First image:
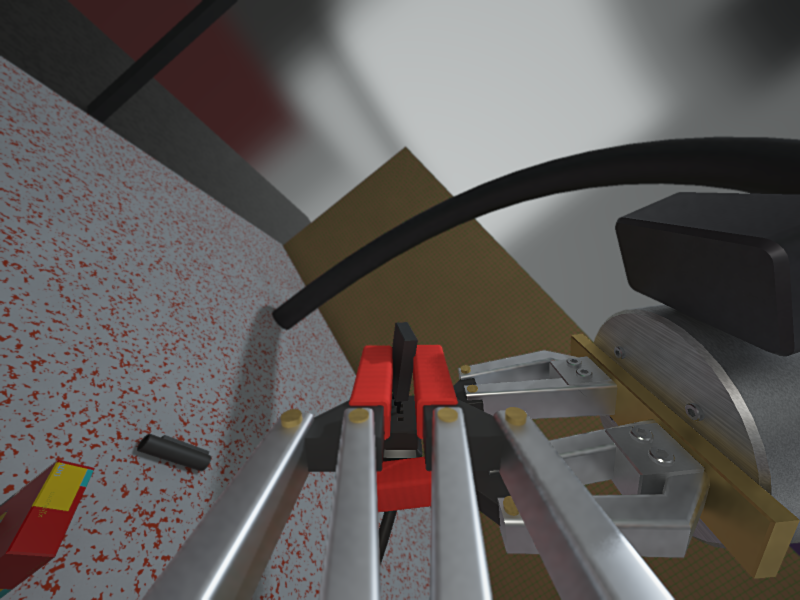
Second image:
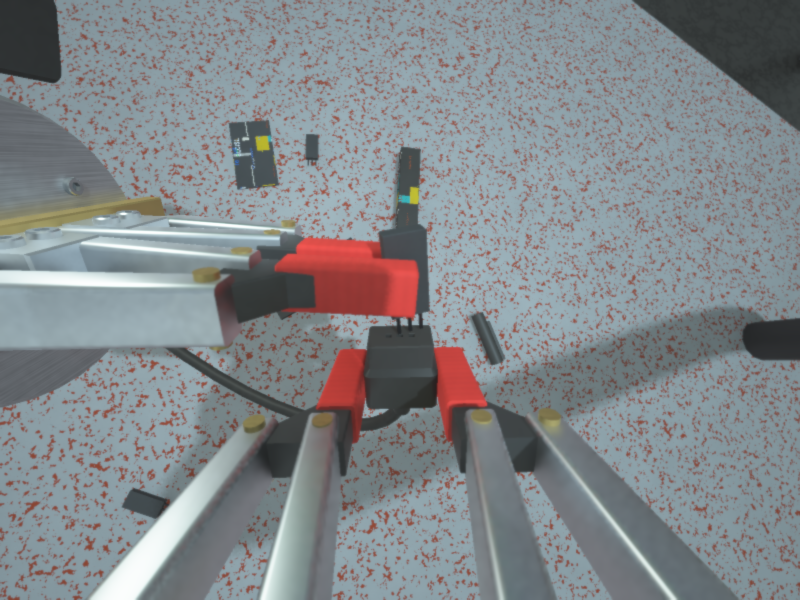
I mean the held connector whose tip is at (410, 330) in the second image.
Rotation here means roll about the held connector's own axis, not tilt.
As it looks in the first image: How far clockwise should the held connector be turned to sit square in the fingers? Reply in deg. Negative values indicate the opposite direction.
15
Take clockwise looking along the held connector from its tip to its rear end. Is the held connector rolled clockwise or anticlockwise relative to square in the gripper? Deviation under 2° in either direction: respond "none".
Clockwise
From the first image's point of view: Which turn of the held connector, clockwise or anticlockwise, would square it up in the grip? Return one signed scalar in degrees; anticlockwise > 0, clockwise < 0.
-15
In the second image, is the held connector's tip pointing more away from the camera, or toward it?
Away
